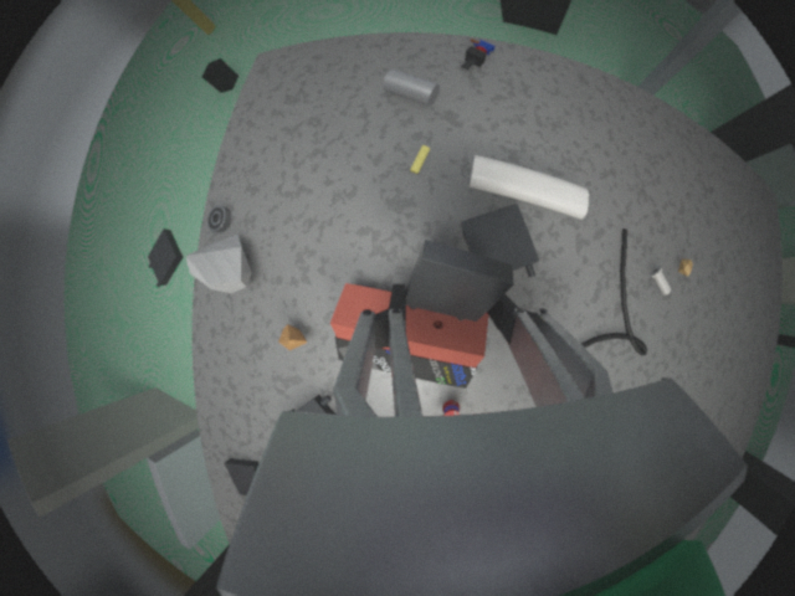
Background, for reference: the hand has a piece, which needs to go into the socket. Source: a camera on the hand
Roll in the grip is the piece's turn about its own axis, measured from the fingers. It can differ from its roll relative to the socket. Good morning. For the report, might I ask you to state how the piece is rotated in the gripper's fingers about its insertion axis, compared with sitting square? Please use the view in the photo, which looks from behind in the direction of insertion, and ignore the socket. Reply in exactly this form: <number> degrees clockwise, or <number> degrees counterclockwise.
10 degrees clockwise
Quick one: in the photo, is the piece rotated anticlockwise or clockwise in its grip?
It's rotated clockwise in its grip.
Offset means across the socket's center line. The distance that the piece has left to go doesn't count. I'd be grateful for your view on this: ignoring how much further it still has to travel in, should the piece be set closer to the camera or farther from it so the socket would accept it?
closer
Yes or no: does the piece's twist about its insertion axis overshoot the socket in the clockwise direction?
No
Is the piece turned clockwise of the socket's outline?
No.
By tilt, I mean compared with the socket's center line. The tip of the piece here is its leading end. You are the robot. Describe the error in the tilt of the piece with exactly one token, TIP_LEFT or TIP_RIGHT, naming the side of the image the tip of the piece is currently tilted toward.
TIP_LEFT
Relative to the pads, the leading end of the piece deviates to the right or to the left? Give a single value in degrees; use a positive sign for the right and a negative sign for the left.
-10
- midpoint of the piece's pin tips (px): [437, 311]
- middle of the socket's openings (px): [414, 319]
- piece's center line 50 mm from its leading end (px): [461, 275]
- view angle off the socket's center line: 27°
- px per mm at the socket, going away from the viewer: 1.2
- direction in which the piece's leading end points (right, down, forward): [-0.17, 0.46, 0.87]
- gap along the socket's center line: 10 mm
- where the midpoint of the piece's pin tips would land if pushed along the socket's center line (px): [435, 317]
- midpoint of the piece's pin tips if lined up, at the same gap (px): [415, 313]
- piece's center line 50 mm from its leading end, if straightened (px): [447, 271]
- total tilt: 10°
